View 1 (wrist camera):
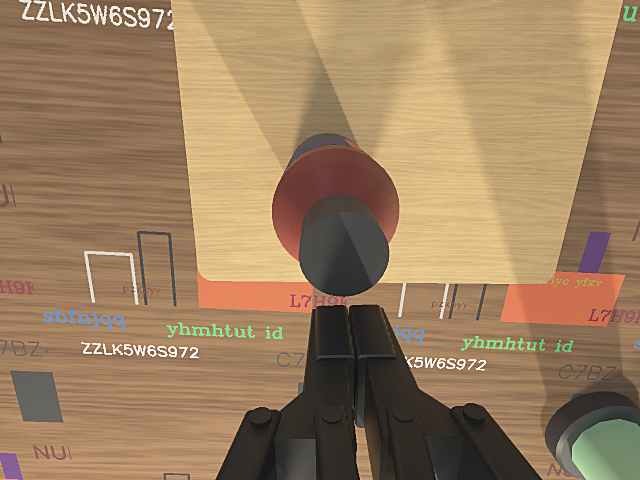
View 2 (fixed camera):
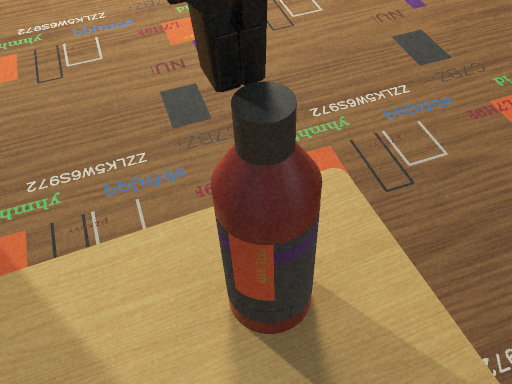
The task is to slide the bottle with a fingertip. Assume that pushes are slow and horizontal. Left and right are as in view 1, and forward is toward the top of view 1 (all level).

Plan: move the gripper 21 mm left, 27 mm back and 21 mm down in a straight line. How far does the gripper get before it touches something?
All the way
